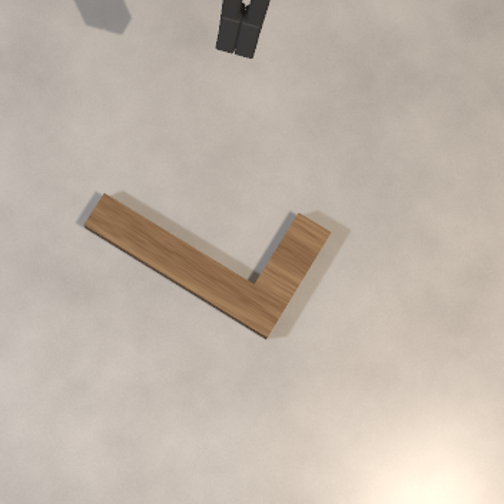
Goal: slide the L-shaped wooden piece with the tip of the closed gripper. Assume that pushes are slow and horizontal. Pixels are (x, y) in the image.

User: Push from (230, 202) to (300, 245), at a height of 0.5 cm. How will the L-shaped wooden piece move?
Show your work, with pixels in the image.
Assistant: In the image, it goes mostly right.
The center of mass is at (215, 264).
The push's line passes above the center of mass.
Pushing right, above the center of mass, turns it clockwise.
Answer: It slides, and turns clockwise by about 15° (seen from above).
